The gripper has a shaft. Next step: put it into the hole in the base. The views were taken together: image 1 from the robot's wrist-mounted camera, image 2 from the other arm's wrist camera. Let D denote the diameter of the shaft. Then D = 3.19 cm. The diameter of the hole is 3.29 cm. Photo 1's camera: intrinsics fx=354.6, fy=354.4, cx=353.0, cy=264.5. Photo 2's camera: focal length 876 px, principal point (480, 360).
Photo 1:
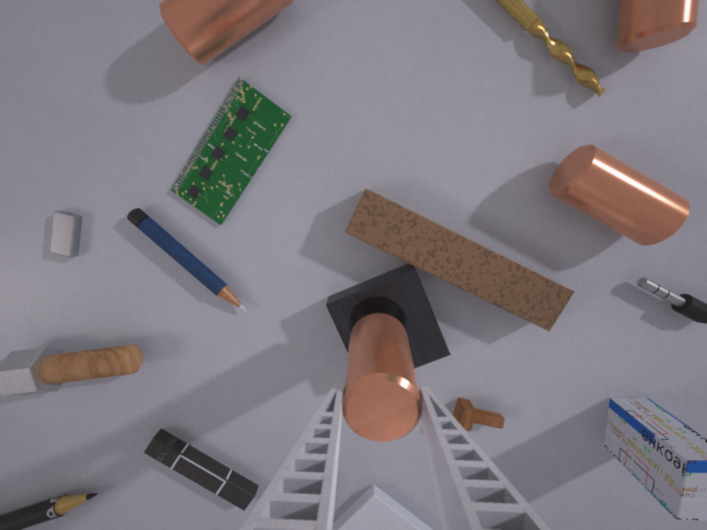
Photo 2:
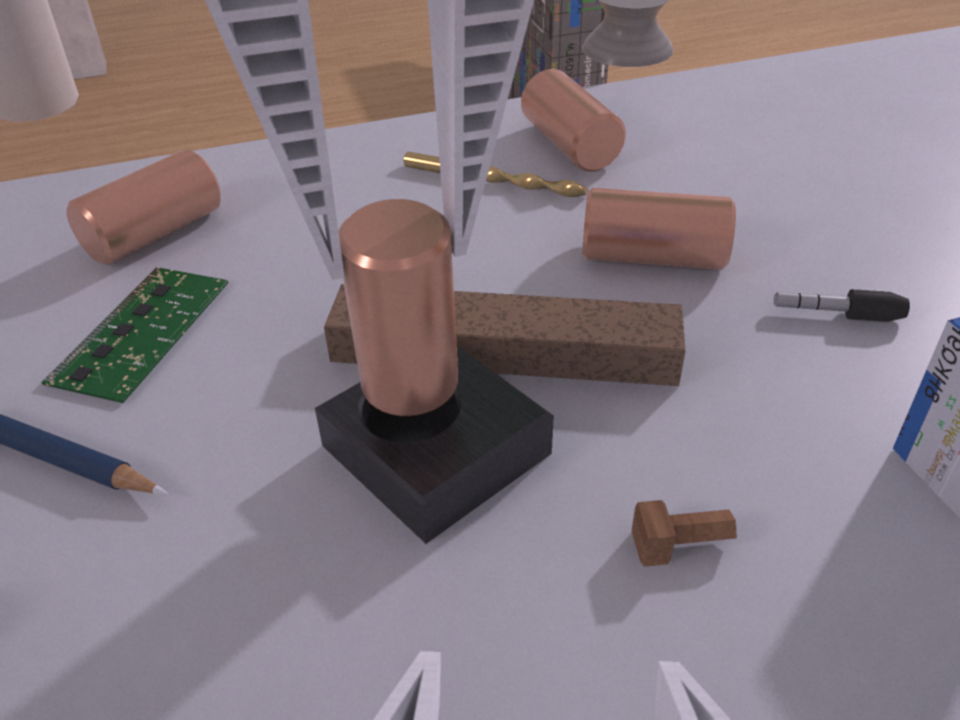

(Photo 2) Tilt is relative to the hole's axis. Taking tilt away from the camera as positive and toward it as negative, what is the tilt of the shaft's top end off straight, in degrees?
-4.3°

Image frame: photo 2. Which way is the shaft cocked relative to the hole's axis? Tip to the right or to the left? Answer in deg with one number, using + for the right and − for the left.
0.4

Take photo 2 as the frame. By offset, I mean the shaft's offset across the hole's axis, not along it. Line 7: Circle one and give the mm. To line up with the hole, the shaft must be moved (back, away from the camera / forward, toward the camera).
Back, away from the camera, 3 mm

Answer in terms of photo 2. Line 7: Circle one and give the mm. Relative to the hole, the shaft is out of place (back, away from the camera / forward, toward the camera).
Forward, toward the camera, 3 mm
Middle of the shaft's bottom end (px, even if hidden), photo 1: (378, 338)
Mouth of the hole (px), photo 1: (377, 324)
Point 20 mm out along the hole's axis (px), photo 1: (378, 337)
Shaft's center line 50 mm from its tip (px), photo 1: (381, 391)
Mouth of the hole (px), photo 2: (409, 405)
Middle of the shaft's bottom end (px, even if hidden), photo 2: (410, 382)
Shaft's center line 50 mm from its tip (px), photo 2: (397, 265)
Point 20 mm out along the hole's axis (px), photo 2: (405, 361)
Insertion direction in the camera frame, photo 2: [0.02, 0.75, 0.66]
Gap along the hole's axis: 13 mm
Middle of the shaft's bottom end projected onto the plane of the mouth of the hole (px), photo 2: (412, 411)
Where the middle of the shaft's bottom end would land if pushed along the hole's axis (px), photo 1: (377, 329)
